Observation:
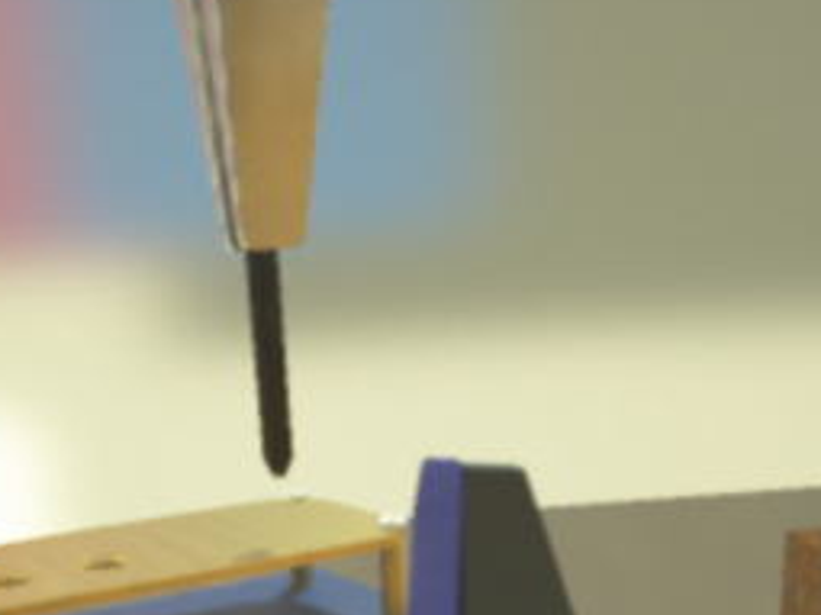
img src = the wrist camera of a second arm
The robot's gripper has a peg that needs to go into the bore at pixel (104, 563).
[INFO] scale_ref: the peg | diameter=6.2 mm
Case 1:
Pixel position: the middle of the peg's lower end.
[279, 477]
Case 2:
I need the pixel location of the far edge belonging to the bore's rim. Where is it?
[105, 558]
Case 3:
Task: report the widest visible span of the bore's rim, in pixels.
45
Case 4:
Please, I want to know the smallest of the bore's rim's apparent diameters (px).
10
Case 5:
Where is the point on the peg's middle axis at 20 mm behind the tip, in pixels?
[271, 371]
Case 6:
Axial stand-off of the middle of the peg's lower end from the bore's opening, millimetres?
11.6 mm
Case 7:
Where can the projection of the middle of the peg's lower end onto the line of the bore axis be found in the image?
[97, 501]
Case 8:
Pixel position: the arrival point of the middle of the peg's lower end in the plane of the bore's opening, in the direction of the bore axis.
[283, 536]
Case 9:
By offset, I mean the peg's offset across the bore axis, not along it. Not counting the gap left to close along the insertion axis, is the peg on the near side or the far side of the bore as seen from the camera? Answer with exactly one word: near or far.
far
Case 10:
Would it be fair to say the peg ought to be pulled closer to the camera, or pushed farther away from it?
pulled
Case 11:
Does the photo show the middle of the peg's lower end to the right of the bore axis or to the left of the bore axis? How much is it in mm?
34.3 mm right
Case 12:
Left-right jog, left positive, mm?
34.3 mm
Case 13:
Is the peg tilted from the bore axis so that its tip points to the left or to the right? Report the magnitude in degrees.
1° right
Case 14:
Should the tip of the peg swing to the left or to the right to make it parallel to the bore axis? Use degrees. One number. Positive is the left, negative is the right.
+1
